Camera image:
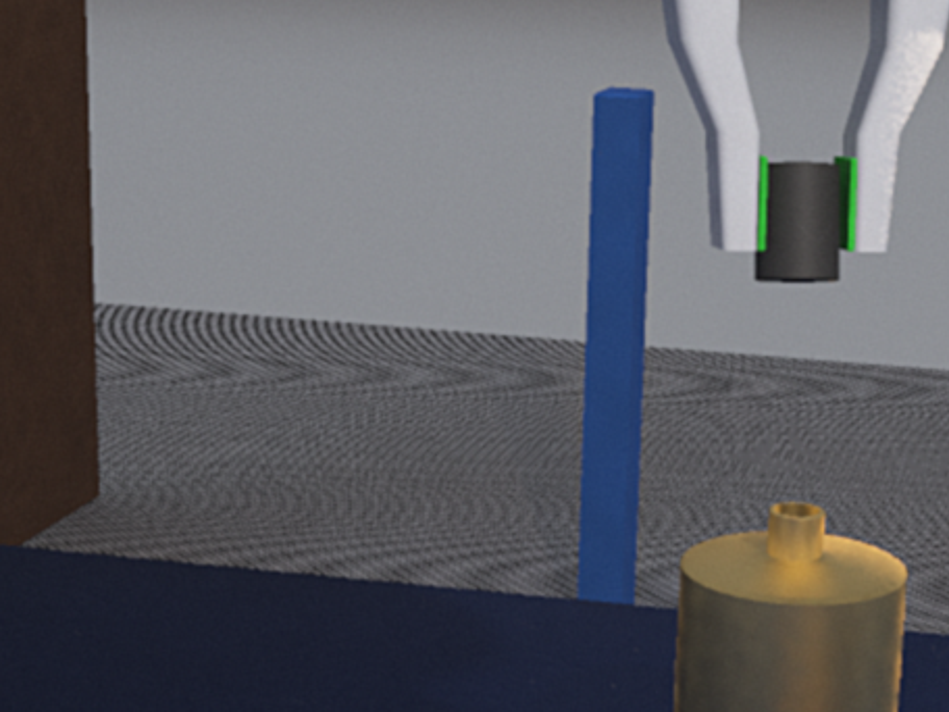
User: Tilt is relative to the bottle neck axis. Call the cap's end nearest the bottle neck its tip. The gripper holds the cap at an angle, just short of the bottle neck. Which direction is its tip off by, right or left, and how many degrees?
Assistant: Right, 3 degrees
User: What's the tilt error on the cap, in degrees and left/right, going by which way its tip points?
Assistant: 3° right
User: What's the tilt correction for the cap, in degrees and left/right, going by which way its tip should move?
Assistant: 3° left
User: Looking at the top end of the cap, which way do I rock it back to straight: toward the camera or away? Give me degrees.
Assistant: Toward the camera, 13°
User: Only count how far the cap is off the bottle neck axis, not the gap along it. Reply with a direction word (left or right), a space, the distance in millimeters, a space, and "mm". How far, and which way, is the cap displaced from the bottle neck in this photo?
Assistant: left 2.9 mm
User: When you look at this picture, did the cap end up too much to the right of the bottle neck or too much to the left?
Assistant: left
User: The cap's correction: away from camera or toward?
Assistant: Away from the camera.
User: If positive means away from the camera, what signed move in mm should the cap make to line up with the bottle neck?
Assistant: +2.5 mm
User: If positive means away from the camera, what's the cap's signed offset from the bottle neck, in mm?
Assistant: -2.5 mm
